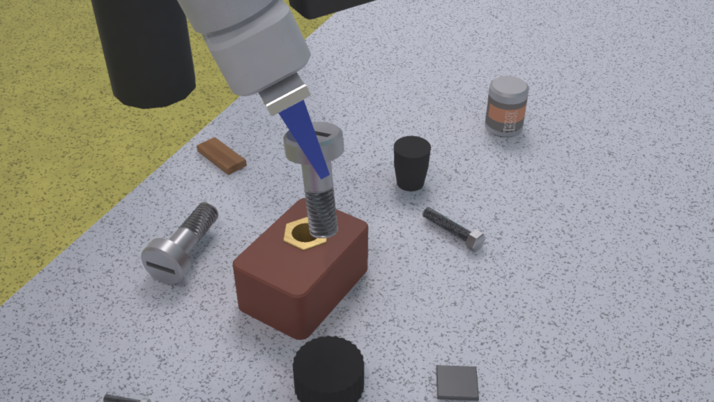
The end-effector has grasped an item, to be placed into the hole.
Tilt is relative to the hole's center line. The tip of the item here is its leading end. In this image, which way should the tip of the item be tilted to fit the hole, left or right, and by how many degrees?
Left, 4 degrees
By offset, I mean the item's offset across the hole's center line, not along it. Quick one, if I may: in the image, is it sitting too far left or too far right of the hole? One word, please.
right
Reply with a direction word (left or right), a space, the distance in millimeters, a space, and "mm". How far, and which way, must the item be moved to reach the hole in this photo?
left 10 mm
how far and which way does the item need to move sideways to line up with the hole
10 mm left
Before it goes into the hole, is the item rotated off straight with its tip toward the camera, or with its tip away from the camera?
It's rotated with its tip toward the camera.
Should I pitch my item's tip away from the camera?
Yes.
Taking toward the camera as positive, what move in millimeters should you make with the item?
-40 mm
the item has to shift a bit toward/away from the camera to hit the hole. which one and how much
away, 40 mm
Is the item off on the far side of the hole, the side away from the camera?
No
